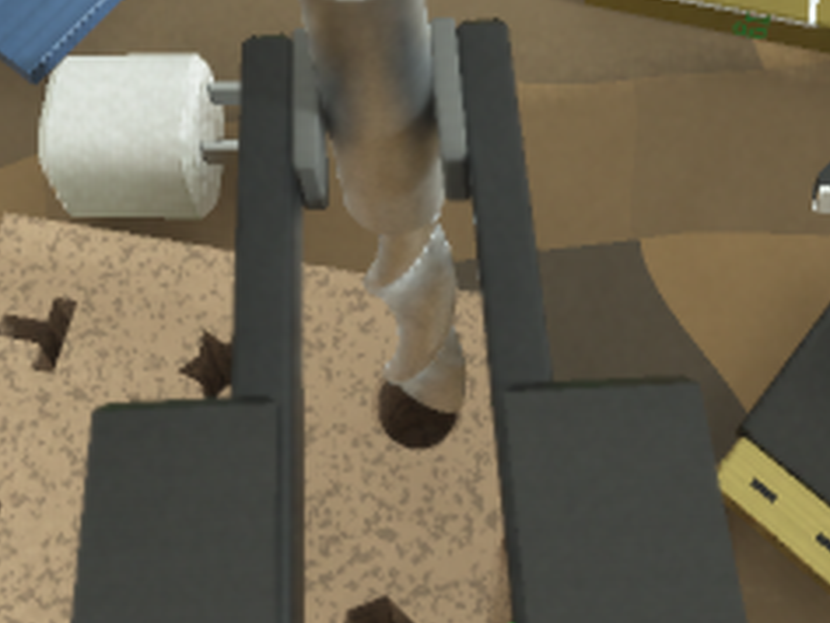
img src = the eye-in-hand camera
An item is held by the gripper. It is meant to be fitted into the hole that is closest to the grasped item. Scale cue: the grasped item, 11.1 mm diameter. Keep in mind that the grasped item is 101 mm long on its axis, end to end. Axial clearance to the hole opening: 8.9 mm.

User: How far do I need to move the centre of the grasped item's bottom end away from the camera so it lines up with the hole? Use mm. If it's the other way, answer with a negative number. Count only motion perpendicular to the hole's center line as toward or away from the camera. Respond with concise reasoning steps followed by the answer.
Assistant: Bottom at [427, 384], hole at [416, 404]
Gap along the axis ≈ 8.9 mm
Pushed straight in, it lands at [431, 408]
Its miss has a component of 6.5 px closer to the camera
Scale that way ≈ 7.46 px/mm
Offset = 6.5 / 7.46 = 0.9 mm
Answer: 0.9

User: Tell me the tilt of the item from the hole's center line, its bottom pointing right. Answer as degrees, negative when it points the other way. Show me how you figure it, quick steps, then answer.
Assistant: Bottom at [427, 384]
50 mm back along its center line: [398, 213]
If it were straight, that would be at [398, 213]
The difference has a component of 0.0 px right
At about 9.09 px/mm, that's 0.0 / 9.09 = 0.0 mm
Its back end leans asin(0.0 / 50) = 0° that way
Answer: 0
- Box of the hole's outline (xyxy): [376, 363, 457, 447]
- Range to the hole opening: 21.5 cm
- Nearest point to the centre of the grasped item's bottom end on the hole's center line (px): [412, 380]
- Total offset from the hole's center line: 2.0 mm
